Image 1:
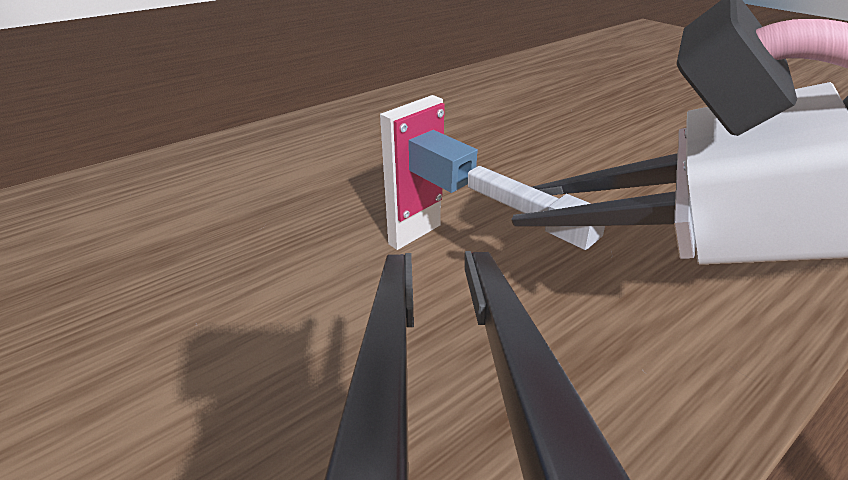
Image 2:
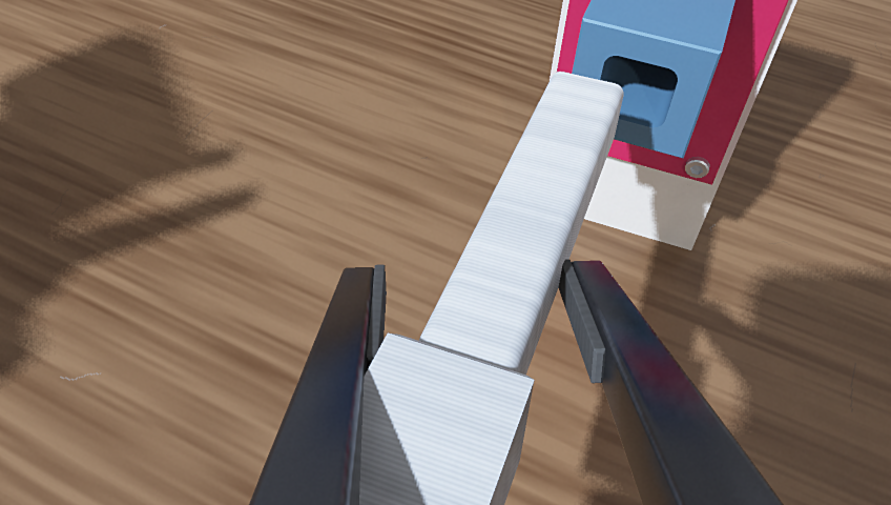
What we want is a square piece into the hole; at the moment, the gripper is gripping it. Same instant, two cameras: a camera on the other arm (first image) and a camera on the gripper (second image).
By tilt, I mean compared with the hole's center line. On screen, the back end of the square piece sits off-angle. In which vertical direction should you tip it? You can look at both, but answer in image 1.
Down
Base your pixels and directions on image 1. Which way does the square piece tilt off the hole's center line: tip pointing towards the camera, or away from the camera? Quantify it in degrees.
Away, 1°
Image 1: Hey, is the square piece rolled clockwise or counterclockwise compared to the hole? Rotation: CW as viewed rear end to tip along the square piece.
Counterclockwise
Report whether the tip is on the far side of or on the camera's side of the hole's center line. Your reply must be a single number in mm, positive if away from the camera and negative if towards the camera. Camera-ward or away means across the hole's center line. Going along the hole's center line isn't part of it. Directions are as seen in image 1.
-8.7
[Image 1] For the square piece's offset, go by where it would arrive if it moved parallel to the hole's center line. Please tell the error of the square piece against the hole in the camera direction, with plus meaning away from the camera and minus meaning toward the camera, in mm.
-8.7 mm
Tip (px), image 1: (474, 176)
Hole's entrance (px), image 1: (464, 171)
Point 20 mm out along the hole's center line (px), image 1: (486, 182)
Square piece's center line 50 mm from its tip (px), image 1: (535, 203)
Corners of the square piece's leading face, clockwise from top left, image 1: (467, 172), (480, 164), (480, 181), (467, 188)
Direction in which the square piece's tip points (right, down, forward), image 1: [-0.68, -0.42, 0.60]
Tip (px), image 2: (583, 108)
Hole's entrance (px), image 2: (634, 92)
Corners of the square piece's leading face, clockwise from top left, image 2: (552, 69), (625, 85), (612, 145), (544, 129)
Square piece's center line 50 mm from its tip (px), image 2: (494, 313)
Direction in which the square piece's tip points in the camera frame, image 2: [0.35, -0.67, 0.65]
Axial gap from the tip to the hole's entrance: 15.0 mm
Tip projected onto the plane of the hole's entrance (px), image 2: (603, 61)
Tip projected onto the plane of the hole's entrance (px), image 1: (458, 168)
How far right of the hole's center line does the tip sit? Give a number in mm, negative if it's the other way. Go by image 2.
-7.7
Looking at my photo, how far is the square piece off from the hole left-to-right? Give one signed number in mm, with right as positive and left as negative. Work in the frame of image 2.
-7.7 mm
